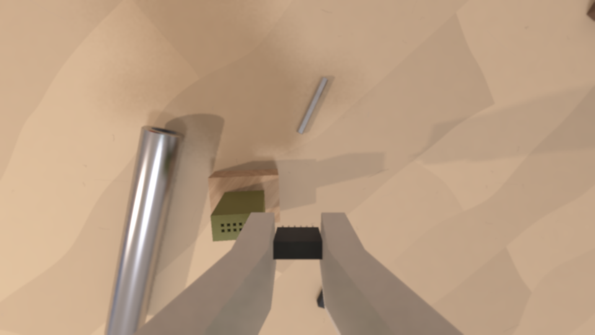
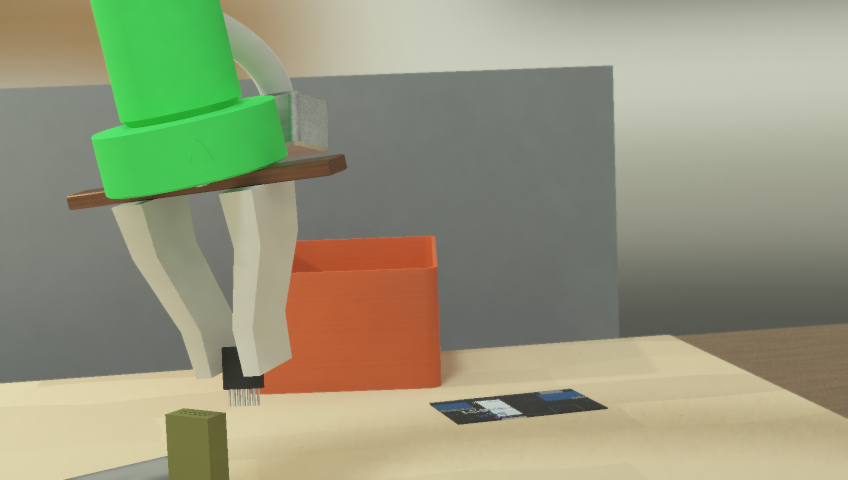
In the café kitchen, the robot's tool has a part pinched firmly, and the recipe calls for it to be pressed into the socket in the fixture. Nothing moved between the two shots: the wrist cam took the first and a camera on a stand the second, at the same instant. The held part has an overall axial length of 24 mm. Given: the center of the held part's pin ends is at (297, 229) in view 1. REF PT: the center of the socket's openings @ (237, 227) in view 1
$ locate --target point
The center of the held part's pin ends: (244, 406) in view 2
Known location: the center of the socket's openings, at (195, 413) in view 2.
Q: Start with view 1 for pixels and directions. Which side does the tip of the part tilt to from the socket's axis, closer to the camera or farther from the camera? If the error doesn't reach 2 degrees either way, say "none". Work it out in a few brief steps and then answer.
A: If it were straight, the part would be seen about 26° from end-on
It's seen about 17° from end-on
Its back end leans 26 - 17 = 9° closer to the camera, so its tip points farther from the camera
Answer: Farther

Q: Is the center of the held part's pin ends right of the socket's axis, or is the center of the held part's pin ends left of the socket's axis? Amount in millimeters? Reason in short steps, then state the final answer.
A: Tip at (297, 229), socket at (237, 227)
Gap along the axis ≈ 5.3 mm
Pushed straight in, it lands at (296, 223)
Its miss has a component of 58.6 px right
Scale that way ≈ 2.29 px/mm
Offset = 58.6 / 2.29 = 25.6 mm
Answer: 25.6 mm right

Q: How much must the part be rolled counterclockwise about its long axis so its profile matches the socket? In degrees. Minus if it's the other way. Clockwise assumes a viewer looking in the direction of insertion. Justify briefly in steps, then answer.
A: Across its tip, its midline runs from (281, 229) to (313, 229)
Matched to the socket, that would run from (281, 229) to (313, 228)
So it's rolled about 1° clockwise
Answer: 1

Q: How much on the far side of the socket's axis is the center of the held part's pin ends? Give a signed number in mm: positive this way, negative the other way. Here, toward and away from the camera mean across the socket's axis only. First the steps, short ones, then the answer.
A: View 1: tip at (297, 229), socket at (237, 227)
View 2: tip at (244, 406), socket at (195, 413)
Let g be the gap along the axis, d the offset away from view 1's camera, and s the offset to the right in view 1
s ≈ 25.6 mm
In view 1 it looks -4.7 mm out along the axis: 0.43 g + 0.87 d - 0.24 s = -4.7
In view 2 it looks 1.6 mm out along the axis: 0.98 g - 0.16 d - 0.15 s = 1.6
Solving: g = 5.4 mm, d = -1.0 mm
Answer: -1.0

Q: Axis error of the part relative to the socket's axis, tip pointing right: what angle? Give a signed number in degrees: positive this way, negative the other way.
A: 7

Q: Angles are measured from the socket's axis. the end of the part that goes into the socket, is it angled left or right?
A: right
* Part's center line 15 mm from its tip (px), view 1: (297, 241)
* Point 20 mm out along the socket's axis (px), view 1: (230, 251)
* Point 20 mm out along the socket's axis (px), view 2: (192, 365)
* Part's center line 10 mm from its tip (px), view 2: (243, 380)
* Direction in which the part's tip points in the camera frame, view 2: [0.05, 1.00, -0.08]
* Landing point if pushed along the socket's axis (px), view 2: (245, 419)

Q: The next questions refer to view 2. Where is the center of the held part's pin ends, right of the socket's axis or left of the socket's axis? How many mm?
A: 19.7 mm right

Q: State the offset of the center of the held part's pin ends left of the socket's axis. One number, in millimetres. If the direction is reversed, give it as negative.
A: -19.7

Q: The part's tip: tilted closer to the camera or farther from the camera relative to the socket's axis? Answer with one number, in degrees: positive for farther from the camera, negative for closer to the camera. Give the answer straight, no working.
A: -11

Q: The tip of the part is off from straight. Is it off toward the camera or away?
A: toward
